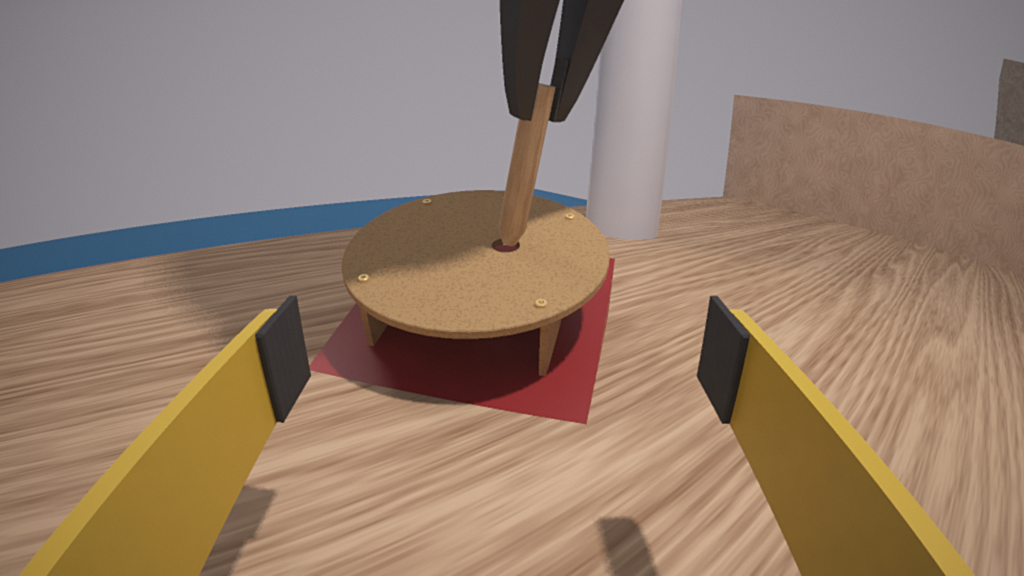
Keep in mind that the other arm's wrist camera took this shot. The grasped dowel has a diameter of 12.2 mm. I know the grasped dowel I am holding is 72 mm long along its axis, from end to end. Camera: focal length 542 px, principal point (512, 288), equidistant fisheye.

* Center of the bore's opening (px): (505, 245)
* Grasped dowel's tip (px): (509, 243)
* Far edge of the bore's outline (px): (505, 238)
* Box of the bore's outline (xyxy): [491, 238, 520, 252]
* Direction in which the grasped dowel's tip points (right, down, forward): [-0.18, 0.88, 0.45]
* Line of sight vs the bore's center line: 60°
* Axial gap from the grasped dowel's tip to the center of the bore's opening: 0.9 mm
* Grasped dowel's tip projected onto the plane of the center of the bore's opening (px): (509, 244)

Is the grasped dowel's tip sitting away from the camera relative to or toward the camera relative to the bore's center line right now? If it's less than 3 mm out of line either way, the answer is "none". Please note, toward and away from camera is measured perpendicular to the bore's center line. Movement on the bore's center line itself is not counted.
none

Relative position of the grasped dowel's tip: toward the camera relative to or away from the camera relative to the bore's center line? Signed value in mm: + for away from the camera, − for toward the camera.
0.4

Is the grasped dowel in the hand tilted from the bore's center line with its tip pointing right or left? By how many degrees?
11° left

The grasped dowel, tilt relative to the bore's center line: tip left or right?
Left

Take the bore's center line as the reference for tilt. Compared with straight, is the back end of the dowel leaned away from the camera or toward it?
Away from the camera
